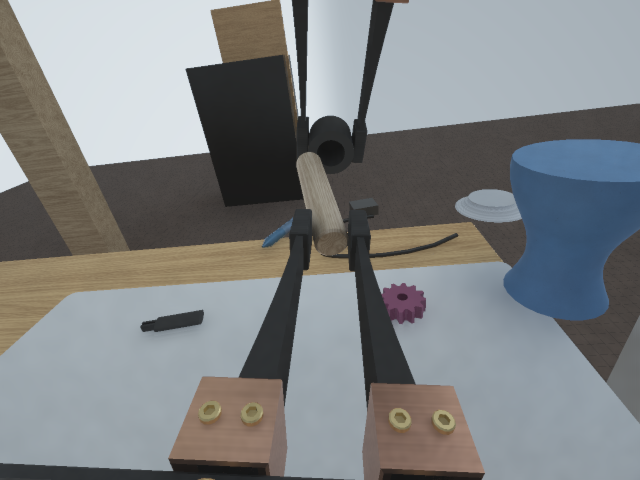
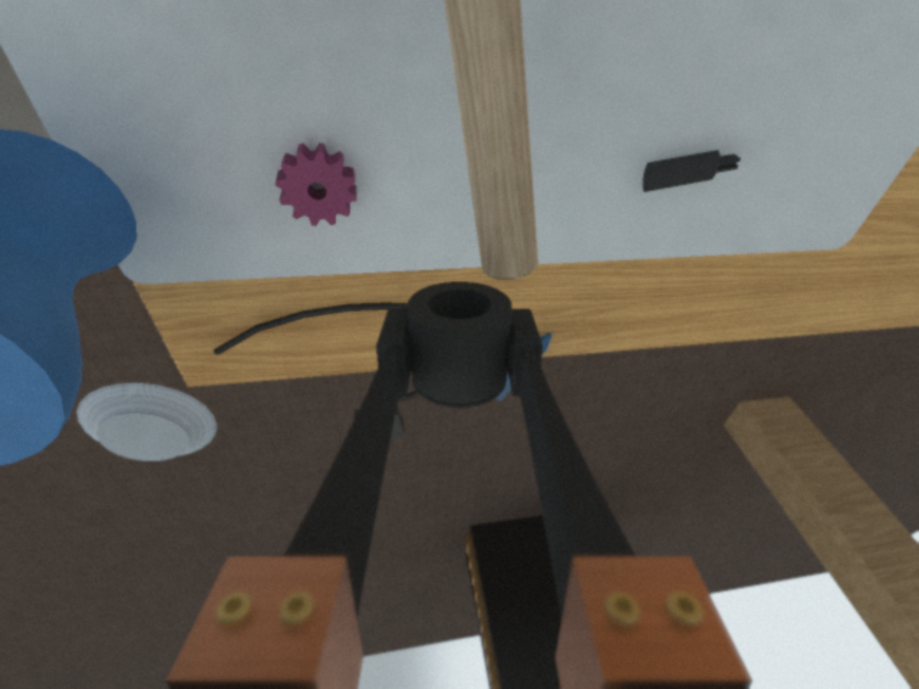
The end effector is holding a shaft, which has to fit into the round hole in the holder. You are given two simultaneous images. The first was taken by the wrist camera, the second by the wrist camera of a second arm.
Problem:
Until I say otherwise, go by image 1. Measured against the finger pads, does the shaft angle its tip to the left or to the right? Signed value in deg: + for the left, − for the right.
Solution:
11.4
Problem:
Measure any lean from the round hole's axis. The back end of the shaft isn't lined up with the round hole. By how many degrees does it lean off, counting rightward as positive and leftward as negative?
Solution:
+9.2°
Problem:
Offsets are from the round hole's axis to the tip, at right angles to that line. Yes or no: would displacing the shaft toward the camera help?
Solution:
Yes
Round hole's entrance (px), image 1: (330, 153)
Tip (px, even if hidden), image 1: (308, 163)
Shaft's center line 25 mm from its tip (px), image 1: (314, 181)
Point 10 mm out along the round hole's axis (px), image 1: (331, 160)
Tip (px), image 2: (510, 268)
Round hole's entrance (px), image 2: (459, 303)
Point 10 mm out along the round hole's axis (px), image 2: (459, 273)
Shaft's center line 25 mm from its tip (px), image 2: (501, 184)
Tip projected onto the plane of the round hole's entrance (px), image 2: (508, 299)
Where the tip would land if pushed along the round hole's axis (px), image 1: (308, 156)
